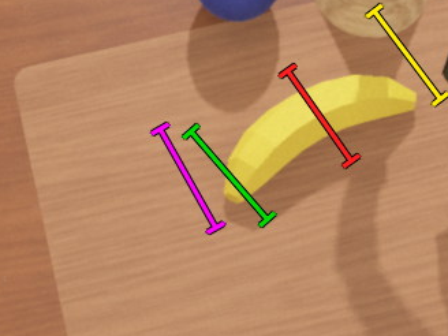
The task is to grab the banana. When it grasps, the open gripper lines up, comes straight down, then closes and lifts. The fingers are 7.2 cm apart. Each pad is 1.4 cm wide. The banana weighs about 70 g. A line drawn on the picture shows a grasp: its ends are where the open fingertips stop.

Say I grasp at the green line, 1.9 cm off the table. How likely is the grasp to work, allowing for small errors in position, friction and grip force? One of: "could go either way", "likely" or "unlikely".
unlikely
